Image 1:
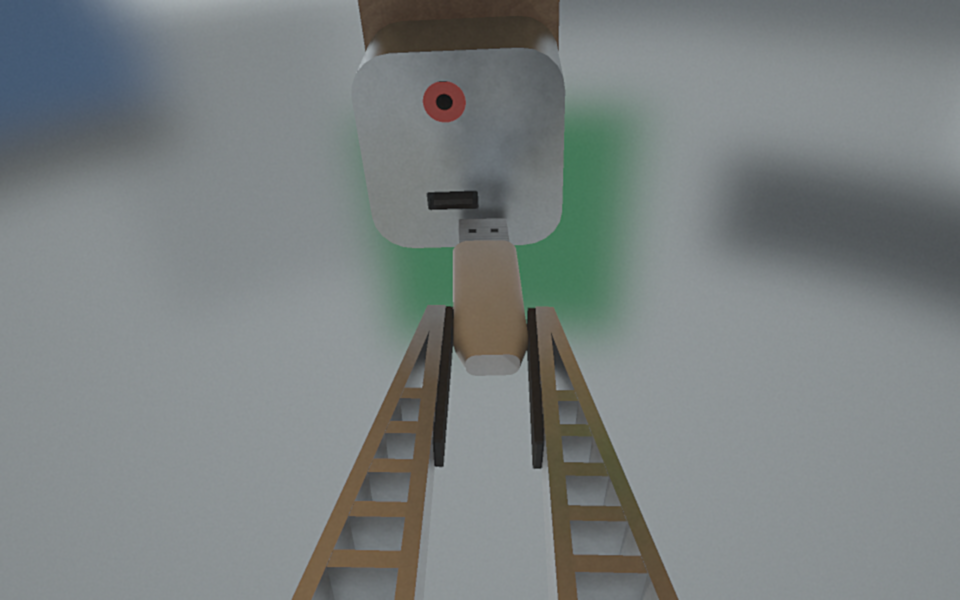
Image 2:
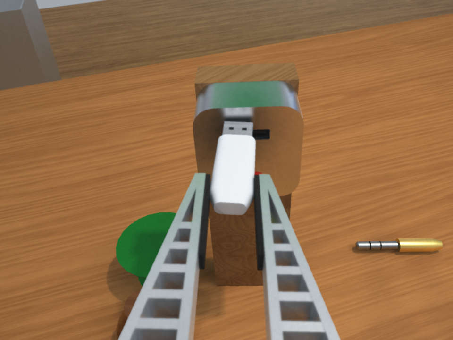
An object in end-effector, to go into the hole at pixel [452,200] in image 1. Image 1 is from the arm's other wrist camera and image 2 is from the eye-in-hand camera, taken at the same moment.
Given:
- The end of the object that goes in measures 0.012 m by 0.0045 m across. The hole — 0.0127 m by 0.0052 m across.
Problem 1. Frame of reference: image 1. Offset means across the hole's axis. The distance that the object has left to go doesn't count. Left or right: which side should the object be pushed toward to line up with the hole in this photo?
left
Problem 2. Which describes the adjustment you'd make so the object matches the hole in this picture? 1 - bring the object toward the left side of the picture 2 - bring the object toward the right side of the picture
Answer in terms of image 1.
1
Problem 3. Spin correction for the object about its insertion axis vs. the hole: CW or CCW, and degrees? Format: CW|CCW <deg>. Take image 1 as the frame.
CCW 3
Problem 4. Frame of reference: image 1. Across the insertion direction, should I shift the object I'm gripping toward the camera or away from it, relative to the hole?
I should shift it toward the camera.
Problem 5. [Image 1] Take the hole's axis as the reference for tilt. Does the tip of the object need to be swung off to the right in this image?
Yes.
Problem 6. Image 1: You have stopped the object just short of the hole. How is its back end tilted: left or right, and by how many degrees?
Right, 3°
